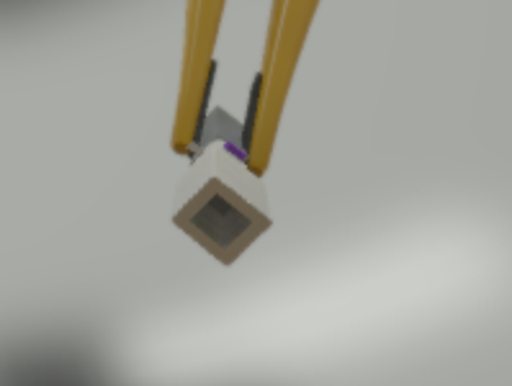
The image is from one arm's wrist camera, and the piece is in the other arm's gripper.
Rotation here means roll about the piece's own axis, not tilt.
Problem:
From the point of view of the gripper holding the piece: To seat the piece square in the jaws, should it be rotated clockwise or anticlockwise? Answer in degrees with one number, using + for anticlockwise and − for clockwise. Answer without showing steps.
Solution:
-23
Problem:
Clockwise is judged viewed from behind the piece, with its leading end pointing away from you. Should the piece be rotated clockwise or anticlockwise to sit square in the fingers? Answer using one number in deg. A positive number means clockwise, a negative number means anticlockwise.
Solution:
23
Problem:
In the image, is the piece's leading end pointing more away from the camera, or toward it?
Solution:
toward
